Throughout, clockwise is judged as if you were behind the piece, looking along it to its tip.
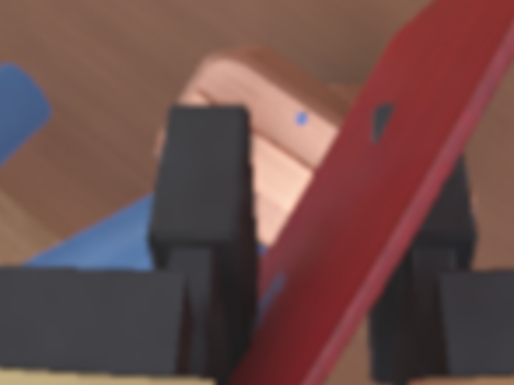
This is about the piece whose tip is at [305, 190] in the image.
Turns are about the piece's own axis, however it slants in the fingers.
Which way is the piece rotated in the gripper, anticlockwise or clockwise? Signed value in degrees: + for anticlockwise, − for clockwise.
-31
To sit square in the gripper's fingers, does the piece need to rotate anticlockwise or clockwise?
Anticlockwise
